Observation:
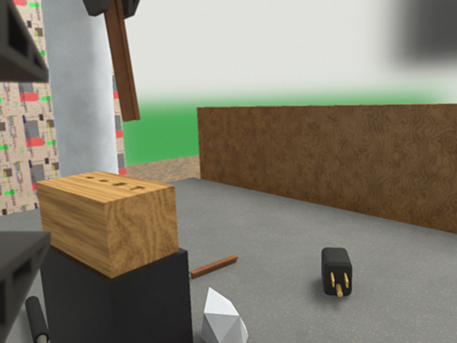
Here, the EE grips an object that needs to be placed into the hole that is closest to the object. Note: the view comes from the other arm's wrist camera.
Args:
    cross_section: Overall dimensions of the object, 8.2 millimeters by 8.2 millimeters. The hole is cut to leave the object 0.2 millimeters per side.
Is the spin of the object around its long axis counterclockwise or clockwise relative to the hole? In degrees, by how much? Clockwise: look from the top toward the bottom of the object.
Hard to tell from this view: probably between 31° clockwise and 0°. I'd look again from closer, or from another side.

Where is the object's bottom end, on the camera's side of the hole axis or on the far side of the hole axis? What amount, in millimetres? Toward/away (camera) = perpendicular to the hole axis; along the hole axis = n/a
Hard to tell from this view: somewhere between 4.0 mm to the camera's side and 8.0 mm to the far side. A closer look or another angle would help.

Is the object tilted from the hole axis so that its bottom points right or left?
right

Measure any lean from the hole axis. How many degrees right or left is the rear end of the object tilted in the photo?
5° left.

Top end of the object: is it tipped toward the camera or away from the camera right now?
toward

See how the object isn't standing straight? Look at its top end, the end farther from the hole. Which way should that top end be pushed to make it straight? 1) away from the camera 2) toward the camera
1

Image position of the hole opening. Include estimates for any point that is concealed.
(136, 188)

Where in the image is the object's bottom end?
(130, 120)

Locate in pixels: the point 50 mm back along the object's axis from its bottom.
(114, 25)

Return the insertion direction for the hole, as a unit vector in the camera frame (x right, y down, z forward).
[0.04, 0.98, 0.19]

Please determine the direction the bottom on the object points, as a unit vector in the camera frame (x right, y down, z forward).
[0.09, 0.94, 0.32]

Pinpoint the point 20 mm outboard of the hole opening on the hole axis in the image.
(133, 154)

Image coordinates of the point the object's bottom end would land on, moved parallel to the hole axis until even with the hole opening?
(136, 188)
